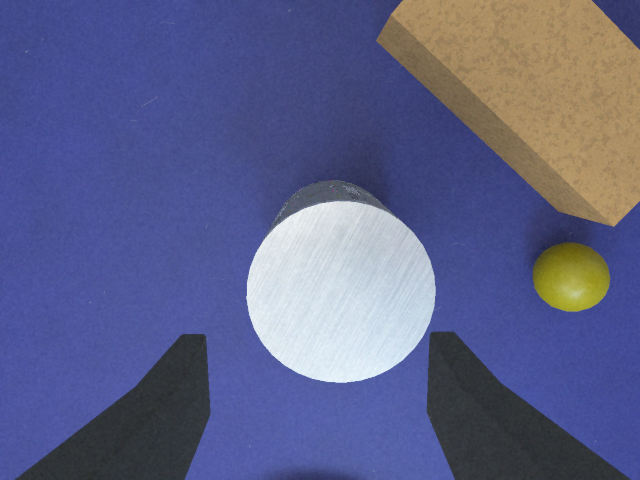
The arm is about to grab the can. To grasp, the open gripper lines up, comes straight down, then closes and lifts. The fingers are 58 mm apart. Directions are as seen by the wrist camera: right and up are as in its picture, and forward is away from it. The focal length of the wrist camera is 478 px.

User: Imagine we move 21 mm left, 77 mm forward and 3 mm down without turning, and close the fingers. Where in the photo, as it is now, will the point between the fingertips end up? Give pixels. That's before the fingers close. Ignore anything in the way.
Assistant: [270, 331]

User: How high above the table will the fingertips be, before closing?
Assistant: 97 mm

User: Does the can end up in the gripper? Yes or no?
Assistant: No

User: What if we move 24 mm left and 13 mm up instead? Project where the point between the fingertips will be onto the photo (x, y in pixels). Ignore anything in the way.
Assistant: [228, 326]

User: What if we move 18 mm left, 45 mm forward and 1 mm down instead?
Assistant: [268, 342]

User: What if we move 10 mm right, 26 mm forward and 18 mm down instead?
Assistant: [351, 408]

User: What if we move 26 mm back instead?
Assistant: [317, 409]

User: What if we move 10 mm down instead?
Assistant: [318, 412]

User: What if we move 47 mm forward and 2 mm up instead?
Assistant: [318, 333]

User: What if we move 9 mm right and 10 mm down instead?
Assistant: [352, 411]

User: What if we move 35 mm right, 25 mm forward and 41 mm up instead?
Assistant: [428, 221]
